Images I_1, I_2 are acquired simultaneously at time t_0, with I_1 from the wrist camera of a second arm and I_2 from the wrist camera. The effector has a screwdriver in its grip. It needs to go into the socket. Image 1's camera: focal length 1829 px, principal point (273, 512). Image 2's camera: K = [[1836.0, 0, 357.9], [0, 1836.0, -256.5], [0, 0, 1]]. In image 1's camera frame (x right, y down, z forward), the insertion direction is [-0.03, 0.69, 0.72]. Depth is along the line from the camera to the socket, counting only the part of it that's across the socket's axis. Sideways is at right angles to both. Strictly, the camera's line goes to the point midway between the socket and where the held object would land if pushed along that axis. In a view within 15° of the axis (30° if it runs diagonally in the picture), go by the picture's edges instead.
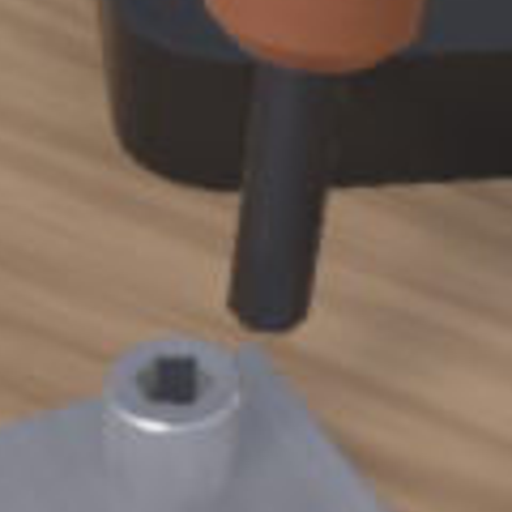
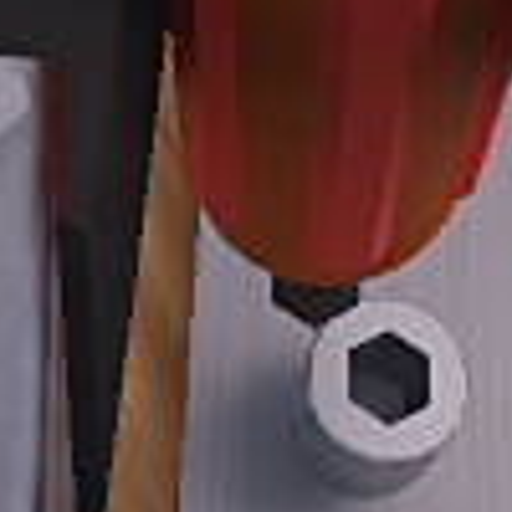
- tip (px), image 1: (266, 317)
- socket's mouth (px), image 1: (173, 379)
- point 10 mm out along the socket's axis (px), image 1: (172, 312)
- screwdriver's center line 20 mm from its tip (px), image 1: (290, 153)
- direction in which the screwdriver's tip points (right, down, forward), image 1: [-0.13, 0.79, 0.61]
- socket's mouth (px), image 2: (389, 377)
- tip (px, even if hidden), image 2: (315, 281)
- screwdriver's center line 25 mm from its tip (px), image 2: (323, 192)
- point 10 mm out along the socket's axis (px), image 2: (413, 341)
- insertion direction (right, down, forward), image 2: [-0.21, 0.59, 0.78]
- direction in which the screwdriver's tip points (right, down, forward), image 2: [-0.05, 0.54, 0.84]
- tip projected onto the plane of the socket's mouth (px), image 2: (296, 318)
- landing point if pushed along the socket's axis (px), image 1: (264, 382)
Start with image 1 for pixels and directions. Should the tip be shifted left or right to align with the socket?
left
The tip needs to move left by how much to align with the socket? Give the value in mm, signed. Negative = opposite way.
10
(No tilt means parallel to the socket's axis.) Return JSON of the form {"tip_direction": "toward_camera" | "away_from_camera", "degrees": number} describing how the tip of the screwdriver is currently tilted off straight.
{"tip_direction": "toward_camera", "degrees": 9}
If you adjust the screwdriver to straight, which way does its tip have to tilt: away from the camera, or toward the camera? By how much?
Away from the camera, 9 degrees
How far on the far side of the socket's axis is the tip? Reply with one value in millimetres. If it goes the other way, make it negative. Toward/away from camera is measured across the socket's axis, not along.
0
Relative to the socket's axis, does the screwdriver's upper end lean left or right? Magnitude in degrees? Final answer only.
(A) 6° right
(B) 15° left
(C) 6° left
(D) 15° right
A
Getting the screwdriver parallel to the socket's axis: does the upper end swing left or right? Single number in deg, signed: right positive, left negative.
-6
